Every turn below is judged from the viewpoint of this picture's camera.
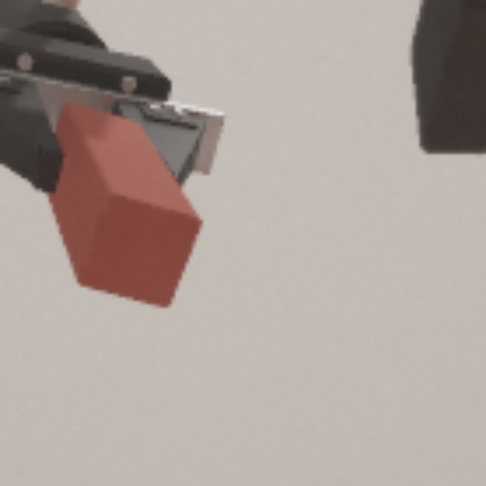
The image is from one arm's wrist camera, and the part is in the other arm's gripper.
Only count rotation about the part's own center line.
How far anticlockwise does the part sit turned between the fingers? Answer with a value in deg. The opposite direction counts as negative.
-6
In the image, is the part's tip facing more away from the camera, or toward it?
toward
